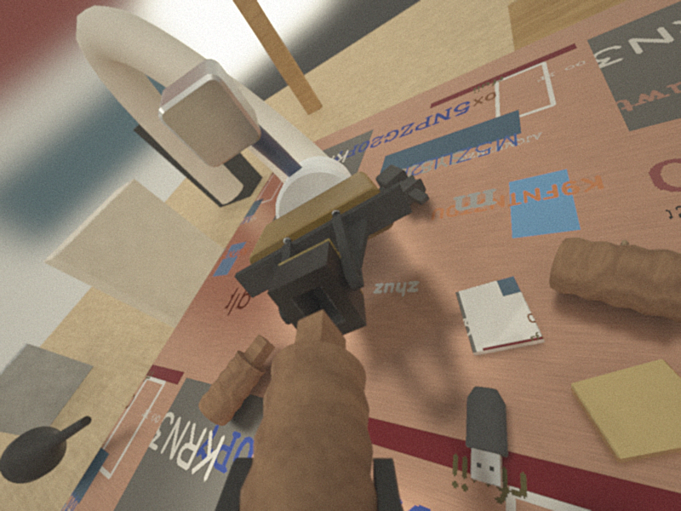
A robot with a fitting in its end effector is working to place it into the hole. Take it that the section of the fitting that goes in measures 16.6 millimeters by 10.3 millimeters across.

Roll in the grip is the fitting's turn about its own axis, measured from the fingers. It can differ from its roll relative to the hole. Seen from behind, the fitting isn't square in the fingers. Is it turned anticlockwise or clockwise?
anticlockwise
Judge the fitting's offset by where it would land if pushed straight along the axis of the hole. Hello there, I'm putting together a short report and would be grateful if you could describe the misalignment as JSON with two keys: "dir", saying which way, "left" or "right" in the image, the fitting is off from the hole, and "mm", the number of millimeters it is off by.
{"dir": "right", "mm": 2.4}
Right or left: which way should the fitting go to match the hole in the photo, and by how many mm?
Left, 2.4 mm
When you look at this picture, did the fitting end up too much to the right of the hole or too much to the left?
right
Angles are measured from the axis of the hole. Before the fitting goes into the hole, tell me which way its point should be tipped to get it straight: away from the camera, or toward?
Away
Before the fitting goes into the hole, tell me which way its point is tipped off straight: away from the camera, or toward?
Toward
